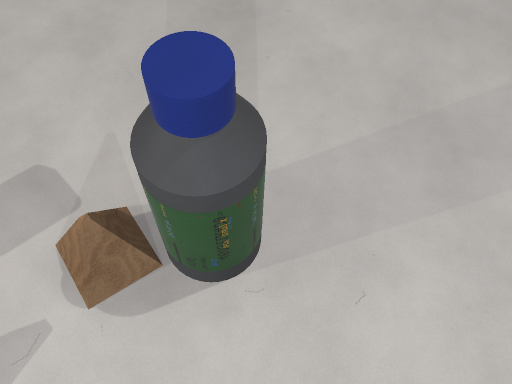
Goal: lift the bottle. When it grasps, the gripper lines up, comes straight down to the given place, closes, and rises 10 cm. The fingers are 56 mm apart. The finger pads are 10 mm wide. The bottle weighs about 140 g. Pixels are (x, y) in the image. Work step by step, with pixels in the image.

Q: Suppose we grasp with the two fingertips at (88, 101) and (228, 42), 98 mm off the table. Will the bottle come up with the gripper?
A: Way in: clear.
Between the pads: nothing. They close 3 mm to the side of it.
Answer: No
